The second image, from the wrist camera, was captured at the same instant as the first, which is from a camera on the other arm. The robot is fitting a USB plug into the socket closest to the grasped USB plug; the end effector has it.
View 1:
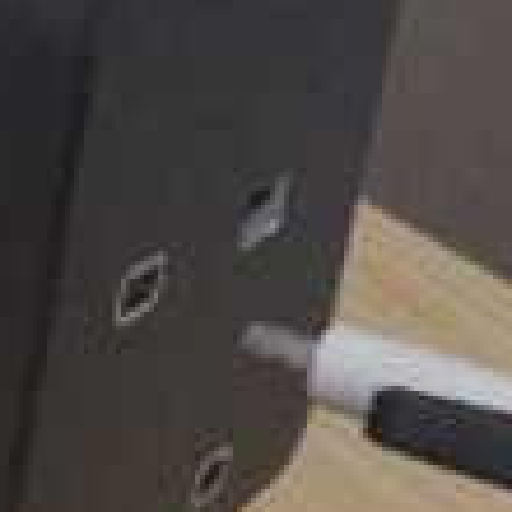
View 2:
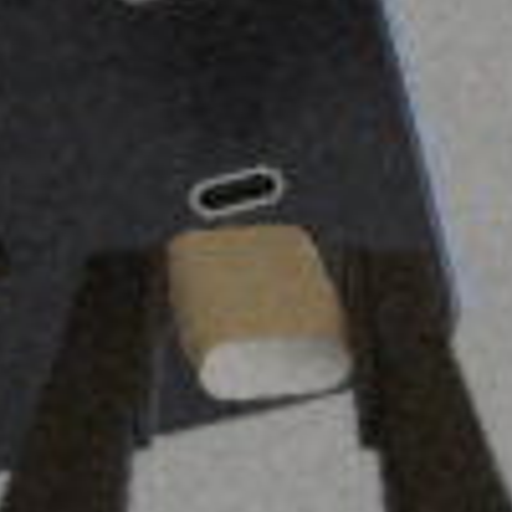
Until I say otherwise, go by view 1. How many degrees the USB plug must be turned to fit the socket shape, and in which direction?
16.4° counterclockwise
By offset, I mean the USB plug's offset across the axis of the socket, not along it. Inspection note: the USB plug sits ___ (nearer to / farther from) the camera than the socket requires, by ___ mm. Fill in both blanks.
Farther from, 1.0 mm
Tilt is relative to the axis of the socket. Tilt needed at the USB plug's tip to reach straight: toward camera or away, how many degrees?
Toward, 9.5°
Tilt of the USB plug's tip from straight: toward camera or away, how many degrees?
Away, 9.5°
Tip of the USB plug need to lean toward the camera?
Yes
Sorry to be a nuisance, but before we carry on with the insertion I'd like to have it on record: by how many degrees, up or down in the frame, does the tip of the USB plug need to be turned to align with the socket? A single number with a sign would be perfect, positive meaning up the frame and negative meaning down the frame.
-3.2°
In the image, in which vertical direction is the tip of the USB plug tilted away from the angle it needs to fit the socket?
Up
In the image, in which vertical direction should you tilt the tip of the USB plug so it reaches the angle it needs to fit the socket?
Down
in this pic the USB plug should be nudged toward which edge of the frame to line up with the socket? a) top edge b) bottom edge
a
